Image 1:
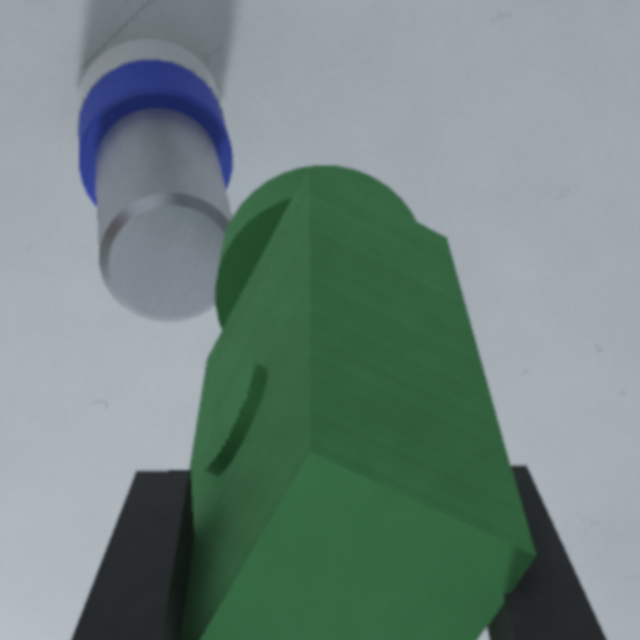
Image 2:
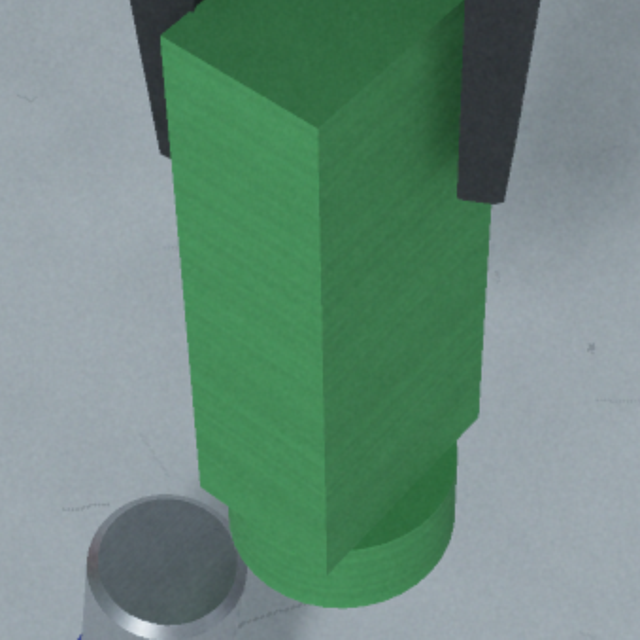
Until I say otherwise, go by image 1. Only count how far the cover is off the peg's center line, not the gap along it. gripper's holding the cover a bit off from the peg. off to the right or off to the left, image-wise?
to the right
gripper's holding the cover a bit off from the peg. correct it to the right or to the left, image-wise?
to the left
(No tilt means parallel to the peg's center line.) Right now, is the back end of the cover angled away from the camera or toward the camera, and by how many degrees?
Toward the camera, 6.6 degrees
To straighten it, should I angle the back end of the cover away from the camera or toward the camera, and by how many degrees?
Away from the camera, 6.6 degrees
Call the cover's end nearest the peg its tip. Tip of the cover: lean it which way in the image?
Left
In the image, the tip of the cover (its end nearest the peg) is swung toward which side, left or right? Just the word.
right
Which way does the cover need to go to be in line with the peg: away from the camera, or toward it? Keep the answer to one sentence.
It needs to go away from the camera.
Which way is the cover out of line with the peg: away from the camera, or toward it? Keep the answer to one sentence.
It is out of line toward the camera.
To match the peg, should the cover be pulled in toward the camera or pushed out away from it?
Pushed out
